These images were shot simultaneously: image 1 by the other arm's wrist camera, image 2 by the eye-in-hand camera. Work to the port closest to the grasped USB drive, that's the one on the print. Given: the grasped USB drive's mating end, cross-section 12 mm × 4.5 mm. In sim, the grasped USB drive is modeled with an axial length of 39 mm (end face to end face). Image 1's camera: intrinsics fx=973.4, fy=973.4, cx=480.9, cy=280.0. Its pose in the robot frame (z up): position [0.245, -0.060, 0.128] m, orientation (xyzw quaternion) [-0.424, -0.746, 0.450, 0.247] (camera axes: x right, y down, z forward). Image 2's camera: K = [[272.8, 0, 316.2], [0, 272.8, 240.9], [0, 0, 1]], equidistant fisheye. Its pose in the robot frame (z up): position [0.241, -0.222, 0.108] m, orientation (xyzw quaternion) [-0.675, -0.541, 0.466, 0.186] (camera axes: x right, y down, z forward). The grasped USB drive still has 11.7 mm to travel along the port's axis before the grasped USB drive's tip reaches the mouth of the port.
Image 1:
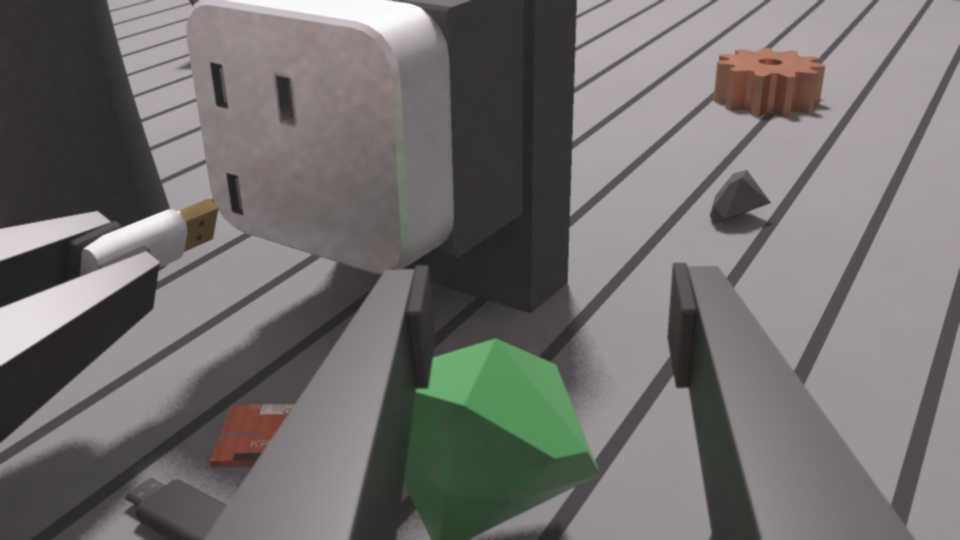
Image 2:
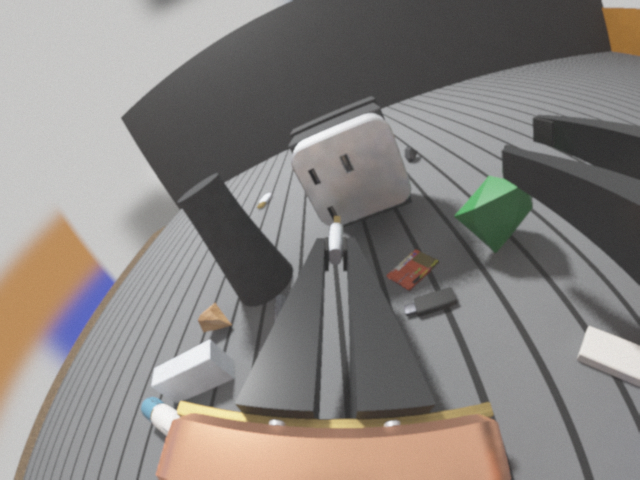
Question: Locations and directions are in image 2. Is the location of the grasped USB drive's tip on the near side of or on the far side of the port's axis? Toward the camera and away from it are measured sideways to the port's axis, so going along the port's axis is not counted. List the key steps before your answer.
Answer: Image 2: leading end at (337, 223), port at (332, 213)
Image 1: leading end at (211, 218), port at (234, 194)
Let g be the gap along the axis, d the offset away from image 2's camera, and s the offset to the right in image 2
s ≈ 3.2 mm
In image 2 it looks 6.8 mm out along the axis: 0.48 g + 0.88 d - 0.01 s = 6.8
In image 1 it looks 8.7 mm out along the axis: 0.79 g + 0.47 d - 0.38 s = 8.7
Solving: g = 11.7 mm, d = 1.4 mm
=> Far side

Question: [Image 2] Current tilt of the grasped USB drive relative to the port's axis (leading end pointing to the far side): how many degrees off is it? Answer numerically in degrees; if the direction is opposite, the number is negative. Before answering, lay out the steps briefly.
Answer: If it were straight, the grasped USB drive would be seen about 31° from end-on
It's seen about 31° from end-on
Its back end leans 31 - 31 = 0°
=> 0

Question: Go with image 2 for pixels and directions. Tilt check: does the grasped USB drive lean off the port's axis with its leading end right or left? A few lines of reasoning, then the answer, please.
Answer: Leading end at (337, 223)
30 mm back along its center line: (335, 248)
If it were straight, that would be at (338, 248)
The difference has a component of 2.3 px left
At about 1.63 px/mm, that's 2.3 / 1.63 = 1.4 mm
Its back end leans asin(1.4 / 30) = 3° that way, so its leading end points right
=> Right

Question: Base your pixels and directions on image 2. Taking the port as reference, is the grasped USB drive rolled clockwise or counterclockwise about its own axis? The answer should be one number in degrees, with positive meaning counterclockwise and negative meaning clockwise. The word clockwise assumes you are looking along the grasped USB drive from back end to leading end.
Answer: -23
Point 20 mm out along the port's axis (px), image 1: (180, 219)
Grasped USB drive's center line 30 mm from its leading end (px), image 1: (118, 258)
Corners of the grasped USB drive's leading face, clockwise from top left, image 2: (334, 215), (340, 215), (340, 230), (334, 230)
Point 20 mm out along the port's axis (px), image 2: (332, 227)
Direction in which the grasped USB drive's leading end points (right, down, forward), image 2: [0.10, -0.57, 0.82]
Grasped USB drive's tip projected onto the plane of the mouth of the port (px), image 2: (337, 215)
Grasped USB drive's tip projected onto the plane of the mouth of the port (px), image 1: (242, 204)
